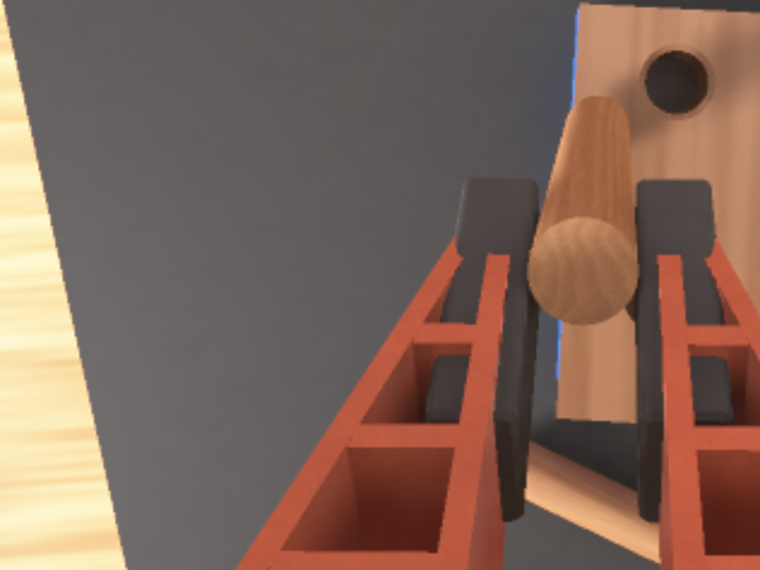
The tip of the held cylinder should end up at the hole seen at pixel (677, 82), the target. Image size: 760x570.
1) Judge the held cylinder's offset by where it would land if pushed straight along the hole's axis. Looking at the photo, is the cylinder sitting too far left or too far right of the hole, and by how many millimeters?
Too far left, 12 mm

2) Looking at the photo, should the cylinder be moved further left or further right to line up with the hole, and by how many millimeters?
Further right, 12 mm

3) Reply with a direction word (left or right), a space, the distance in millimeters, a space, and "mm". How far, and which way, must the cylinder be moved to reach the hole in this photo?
right 12 mm

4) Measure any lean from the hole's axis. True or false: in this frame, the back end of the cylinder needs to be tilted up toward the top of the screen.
True

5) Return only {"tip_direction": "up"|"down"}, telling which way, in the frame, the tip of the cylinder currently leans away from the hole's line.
{"tip_direction": "up"}

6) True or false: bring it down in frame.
False

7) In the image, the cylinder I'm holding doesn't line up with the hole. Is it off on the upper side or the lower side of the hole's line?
lower

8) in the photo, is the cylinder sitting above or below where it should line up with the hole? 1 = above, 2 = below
2
